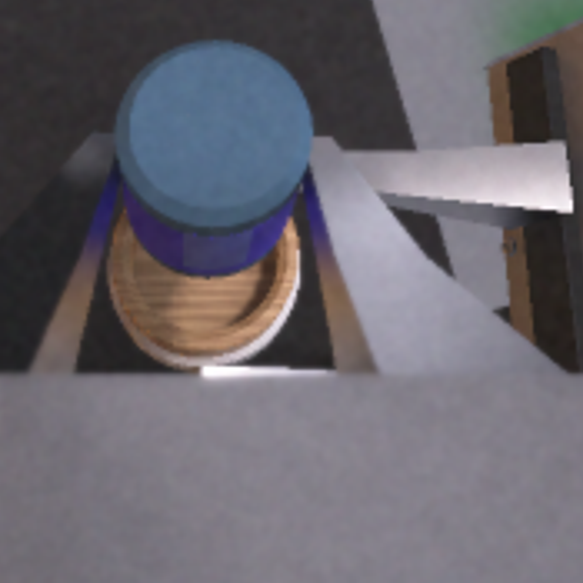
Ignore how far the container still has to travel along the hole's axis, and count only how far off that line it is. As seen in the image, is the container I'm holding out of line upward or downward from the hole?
upward
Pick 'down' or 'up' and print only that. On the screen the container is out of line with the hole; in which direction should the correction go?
down
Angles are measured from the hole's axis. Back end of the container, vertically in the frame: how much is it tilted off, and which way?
3°, up
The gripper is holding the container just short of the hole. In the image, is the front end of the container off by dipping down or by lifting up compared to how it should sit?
down
